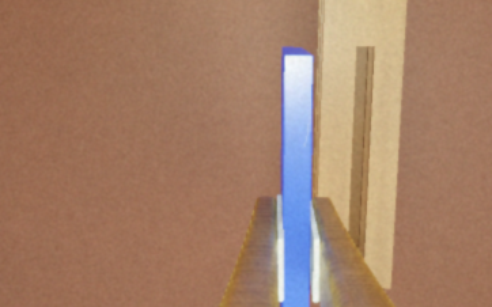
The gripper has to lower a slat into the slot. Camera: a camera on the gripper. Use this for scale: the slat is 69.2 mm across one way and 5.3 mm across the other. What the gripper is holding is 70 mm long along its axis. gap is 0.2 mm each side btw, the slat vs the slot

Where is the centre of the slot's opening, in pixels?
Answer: (360, 156)

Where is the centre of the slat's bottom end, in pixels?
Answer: (290, 172)

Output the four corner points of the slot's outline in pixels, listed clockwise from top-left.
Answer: (356, 45), (374, 46), (364, 261), (346, 260)

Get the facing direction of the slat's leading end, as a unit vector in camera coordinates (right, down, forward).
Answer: [-0.01, -0.18, 0.98]

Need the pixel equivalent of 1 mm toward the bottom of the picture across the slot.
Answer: 3.1

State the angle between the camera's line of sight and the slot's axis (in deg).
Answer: 12 degrees

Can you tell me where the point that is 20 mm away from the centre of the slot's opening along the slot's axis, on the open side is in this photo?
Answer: (368, 168)

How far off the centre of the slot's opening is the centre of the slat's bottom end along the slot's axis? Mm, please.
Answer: Can't tell exactly from nearly end-on: about 16 to 42 mm. A look from the side would settle it.

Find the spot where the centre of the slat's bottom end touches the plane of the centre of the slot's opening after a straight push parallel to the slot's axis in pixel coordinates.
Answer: (288, 153)

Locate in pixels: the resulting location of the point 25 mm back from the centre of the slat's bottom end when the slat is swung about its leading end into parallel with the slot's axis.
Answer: (292, 191)

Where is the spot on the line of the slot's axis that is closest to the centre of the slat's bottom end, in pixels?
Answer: (372, 175)

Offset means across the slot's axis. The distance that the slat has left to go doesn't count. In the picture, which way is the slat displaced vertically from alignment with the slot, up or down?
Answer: Up

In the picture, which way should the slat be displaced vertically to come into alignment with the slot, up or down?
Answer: Down

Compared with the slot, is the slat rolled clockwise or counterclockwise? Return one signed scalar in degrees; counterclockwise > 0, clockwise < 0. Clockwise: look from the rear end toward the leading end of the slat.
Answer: 1
